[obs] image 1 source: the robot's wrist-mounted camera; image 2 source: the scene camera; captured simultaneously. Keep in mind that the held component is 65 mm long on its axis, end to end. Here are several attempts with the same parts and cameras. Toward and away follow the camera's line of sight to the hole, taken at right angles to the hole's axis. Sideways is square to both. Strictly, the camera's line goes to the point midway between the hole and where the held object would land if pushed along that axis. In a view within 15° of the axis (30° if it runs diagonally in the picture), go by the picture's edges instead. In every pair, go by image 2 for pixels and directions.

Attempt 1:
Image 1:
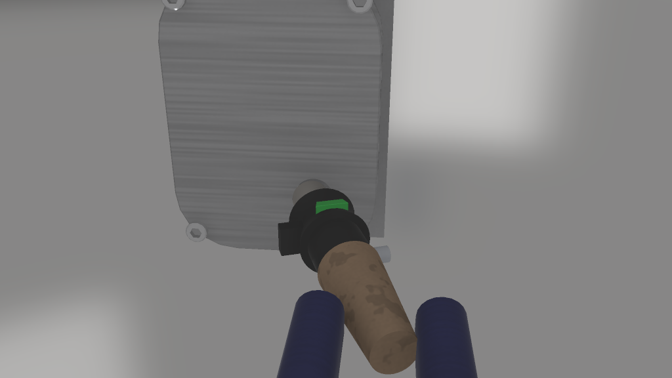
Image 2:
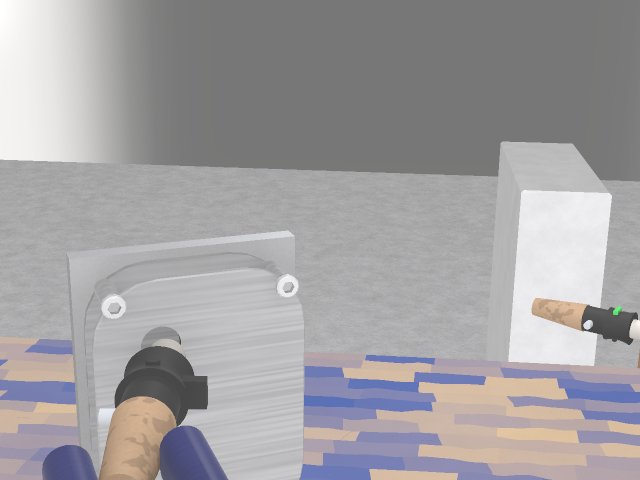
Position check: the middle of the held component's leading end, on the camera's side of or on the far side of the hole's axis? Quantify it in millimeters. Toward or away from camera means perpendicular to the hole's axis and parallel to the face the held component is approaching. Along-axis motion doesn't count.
Far side, 1.6 mm

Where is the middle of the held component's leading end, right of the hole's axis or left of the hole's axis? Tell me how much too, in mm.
0.0 mm
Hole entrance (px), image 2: [161, 345]
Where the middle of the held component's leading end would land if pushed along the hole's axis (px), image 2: [164, 350]

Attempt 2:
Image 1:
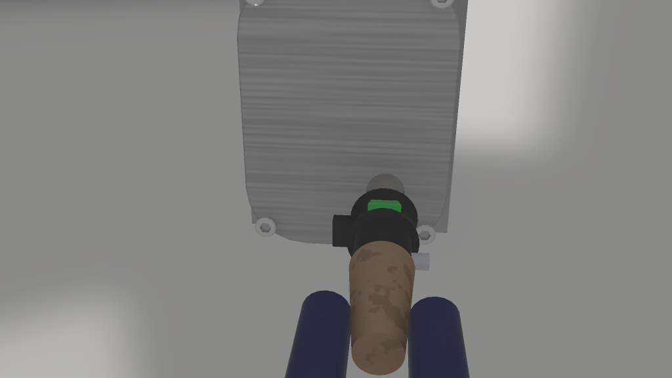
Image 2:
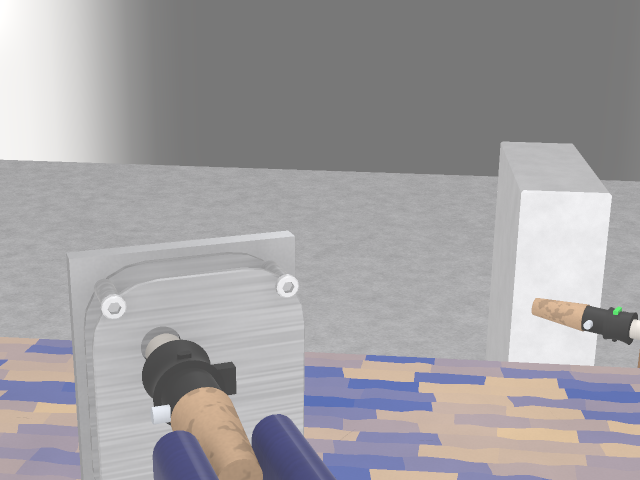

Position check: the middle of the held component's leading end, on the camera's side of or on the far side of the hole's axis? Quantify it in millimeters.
0.0 mm

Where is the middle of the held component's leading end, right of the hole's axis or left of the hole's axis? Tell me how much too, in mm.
0.0 mm
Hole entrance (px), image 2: [161, 345]
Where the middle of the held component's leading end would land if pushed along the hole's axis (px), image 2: [161, 345]
